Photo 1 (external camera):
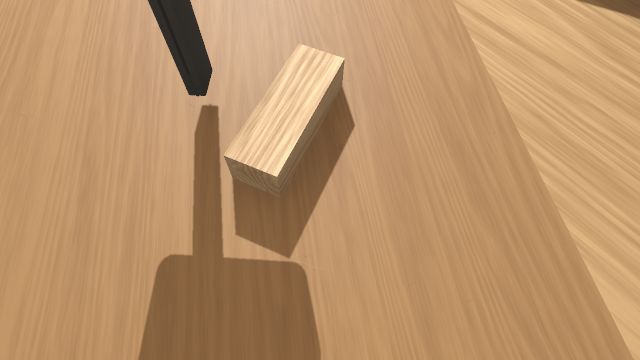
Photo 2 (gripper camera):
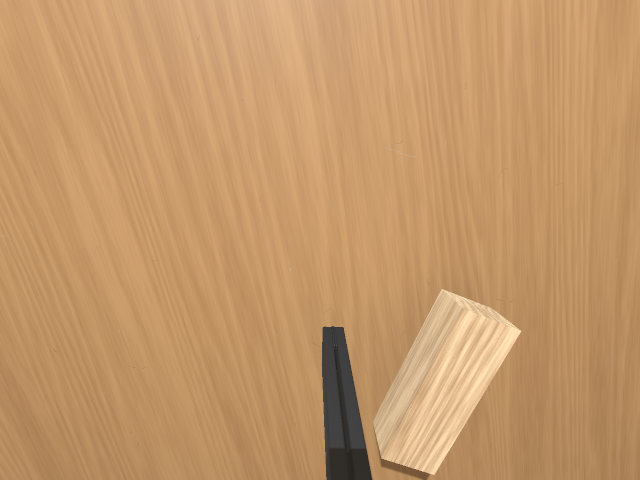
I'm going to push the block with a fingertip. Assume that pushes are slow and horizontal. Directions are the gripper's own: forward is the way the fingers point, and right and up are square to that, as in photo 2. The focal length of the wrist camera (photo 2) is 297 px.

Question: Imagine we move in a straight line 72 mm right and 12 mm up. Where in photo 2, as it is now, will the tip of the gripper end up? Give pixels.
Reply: (484, 323)

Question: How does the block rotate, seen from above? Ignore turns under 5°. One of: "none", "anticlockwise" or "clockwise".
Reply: clockwise

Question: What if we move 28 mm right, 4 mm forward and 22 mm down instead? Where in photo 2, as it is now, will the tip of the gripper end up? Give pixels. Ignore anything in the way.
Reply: (385, 380)

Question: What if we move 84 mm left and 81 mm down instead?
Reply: (171, 479)

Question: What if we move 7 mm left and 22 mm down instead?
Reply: (317, 384)

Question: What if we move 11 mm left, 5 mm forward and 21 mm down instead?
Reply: (308, 375)
